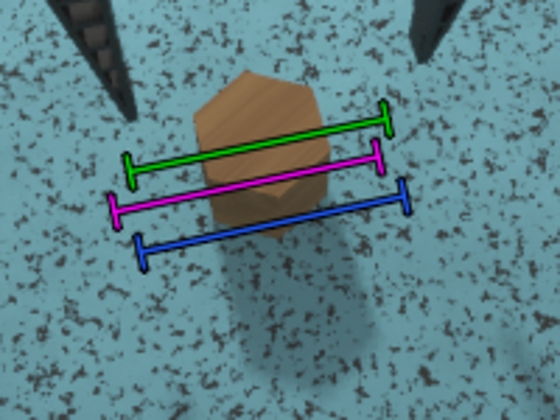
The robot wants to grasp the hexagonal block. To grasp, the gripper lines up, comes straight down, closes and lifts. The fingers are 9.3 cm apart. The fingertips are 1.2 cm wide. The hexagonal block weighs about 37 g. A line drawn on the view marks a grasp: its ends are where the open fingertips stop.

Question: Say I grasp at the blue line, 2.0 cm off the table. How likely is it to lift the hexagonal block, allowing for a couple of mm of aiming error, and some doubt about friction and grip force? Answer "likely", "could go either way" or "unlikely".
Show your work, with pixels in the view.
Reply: Open fingertips: (140, 252) and (404, 196)
Way in: clear.
The fingers overlap it by 2.0 cm from their tips.
They meet a corner or a slope.
That's too steep for friction to hold.
Answer: unlikely
